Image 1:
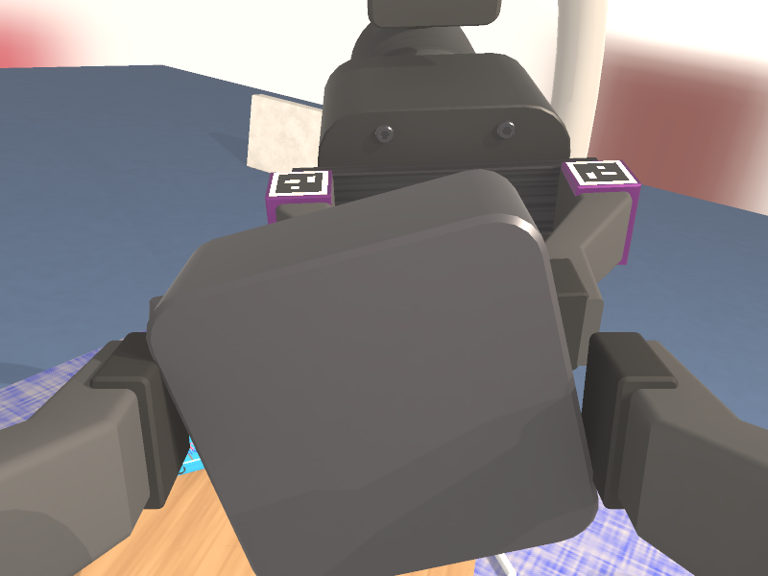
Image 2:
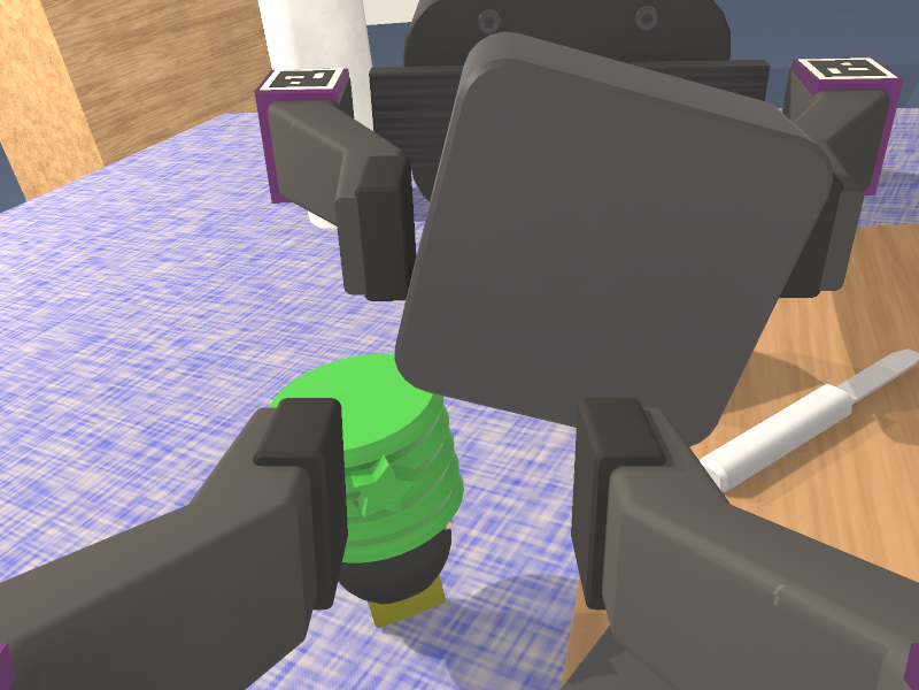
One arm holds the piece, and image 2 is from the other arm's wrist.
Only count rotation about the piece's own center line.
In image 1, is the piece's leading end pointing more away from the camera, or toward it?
Away
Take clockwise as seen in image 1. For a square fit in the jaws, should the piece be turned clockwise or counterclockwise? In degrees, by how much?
Clockwise, 16°
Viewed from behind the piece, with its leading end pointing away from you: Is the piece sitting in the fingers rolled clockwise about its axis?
No
